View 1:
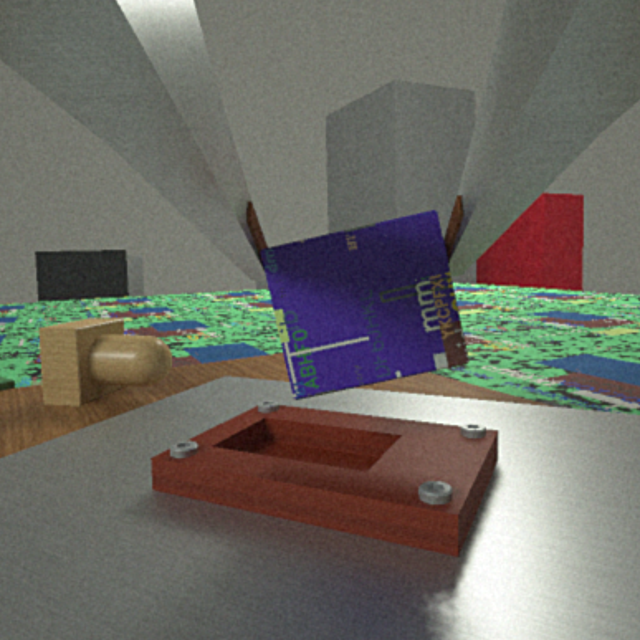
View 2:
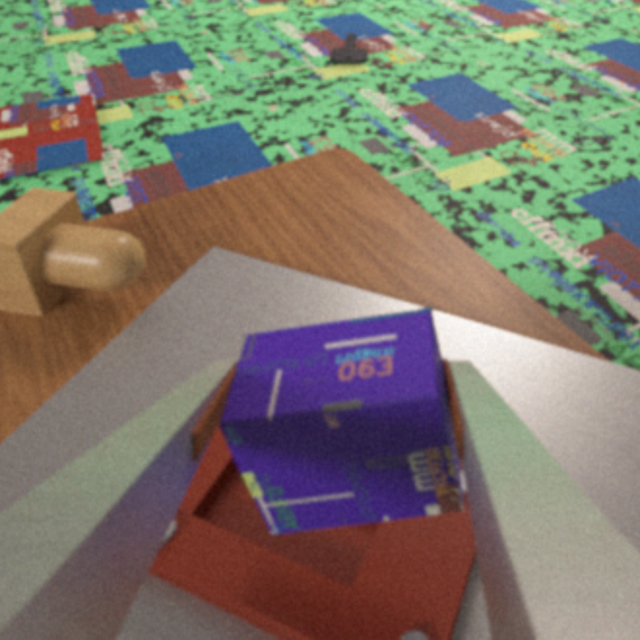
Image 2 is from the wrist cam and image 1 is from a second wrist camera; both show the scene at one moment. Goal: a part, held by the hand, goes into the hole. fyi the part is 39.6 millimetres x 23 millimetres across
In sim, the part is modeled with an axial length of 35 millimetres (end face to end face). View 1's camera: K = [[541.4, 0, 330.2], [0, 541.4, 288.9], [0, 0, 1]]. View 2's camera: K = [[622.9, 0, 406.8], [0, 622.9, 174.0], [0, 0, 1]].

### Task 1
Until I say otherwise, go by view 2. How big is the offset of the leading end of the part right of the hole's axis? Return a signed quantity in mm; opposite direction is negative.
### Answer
17.0

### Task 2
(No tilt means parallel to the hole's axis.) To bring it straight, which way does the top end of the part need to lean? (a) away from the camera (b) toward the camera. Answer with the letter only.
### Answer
b

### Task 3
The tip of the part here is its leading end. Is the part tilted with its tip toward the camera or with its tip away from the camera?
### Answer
It's tilted 4° with its tip toward the camera.

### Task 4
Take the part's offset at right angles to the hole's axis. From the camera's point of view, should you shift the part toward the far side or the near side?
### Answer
The far side

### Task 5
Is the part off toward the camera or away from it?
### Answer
toward

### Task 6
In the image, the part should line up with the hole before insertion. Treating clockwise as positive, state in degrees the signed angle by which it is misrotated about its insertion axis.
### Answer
-23°

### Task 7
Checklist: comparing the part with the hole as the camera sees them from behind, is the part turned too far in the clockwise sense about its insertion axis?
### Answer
No

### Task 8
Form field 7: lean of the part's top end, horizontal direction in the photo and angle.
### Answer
Left, 11°

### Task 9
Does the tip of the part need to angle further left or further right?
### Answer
Further left
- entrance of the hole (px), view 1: [308, 440]
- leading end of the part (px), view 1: [379, 372]
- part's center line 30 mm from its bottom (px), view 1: [352, 251]
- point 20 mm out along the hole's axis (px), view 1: [306, 363]
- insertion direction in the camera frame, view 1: [0.02, 1.00, 0.07]
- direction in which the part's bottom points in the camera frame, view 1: [0.22, 0.98, 0.03]
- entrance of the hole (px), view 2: [296, 499]
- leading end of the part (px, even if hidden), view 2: [369, 472]
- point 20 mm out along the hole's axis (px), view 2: [289, 447]
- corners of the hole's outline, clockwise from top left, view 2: [251, 427], [396, 484], [351, 588], [190, 514]
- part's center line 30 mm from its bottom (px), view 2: [337, 377]
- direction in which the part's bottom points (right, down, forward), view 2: [0.18, 0.85, 0.49]
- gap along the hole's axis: 18.6 mm
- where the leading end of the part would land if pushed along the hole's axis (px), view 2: [370, 520]
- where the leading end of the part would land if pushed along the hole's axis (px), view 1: [380, 447]

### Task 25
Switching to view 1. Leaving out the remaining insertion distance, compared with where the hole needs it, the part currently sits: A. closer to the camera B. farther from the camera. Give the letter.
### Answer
A
